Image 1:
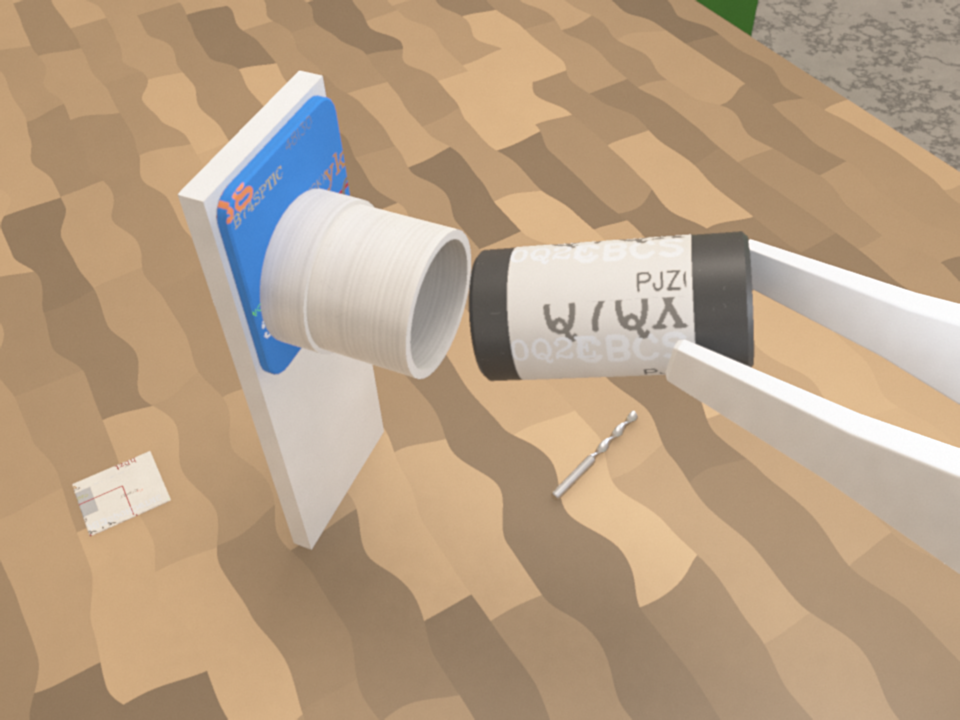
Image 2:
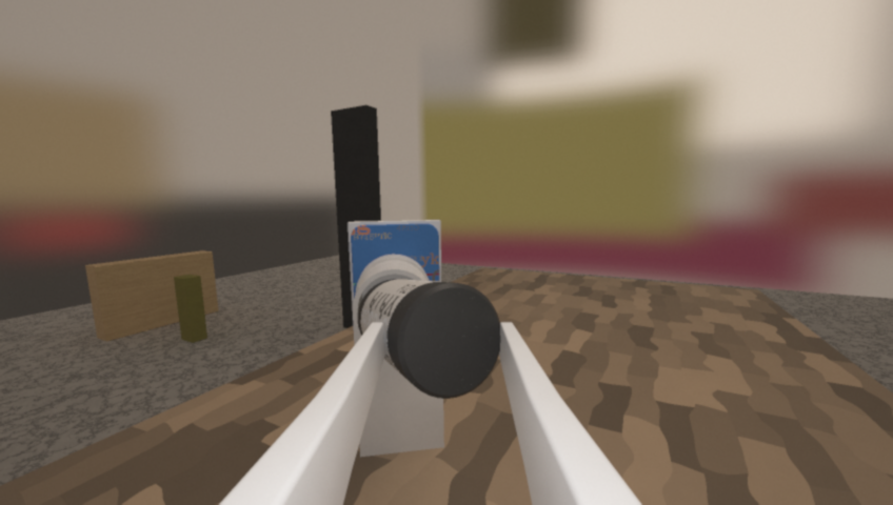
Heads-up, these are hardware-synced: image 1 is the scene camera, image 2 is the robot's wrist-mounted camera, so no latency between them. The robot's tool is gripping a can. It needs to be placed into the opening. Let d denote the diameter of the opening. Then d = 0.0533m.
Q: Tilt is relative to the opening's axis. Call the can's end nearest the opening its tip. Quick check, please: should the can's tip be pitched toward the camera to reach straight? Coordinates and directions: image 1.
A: No
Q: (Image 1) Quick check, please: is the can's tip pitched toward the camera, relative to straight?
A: Yes
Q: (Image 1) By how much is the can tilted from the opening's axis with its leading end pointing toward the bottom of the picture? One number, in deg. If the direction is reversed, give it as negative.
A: 18
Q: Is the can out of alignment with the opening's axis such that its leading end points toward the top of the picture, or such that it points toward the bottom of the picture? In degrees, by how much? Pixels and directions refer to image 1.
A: down, 18°
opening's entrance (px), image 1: (440, 305)
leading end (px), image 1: (483, 315)
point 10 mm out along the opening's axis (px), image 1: (463, 311)
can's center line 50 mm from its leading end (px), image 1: (613, 308)
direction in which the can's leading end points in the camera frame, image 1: [-0.97, 0.04, 0.24]
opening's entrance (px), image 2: (394, 309)
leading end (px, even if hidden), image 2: (393, 315)
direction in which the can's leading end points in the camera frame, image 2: [-0.40, 0.05, 0.91]
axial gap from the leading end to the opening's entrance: 19 mm
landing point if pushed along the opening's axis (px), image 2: (393, 307)
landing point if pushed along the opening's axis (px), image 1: (439, 303)
